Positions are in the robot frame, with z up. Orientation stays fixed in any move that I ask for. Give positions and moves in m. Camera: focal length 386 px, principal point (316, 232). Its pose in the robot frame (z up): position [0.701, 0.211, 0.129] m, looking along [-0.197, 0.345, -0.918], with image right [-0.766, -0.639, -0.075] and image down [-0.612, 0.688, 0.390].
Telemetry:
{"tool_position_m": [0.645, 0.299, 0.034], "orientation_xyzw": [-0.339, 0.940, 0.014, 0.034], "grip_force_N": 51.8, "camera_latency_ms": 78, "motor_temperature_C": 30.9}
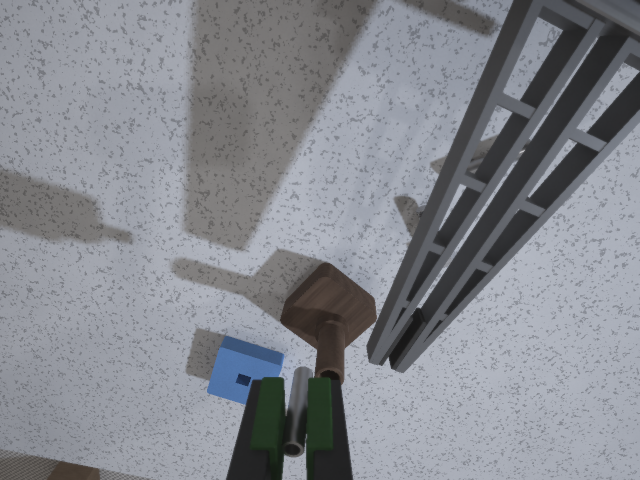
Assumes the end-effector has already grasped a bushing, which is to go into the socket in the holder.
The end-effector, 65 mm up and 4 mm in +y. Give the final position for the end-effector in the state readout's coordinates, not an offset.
[0.645, 0.303, 0.099]

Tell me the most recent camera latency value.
78 ms

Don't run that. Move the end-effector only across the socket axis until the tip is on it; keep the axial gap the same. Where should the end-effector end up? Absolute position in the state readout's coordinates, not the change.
[0.631, 0.302, 0.034]
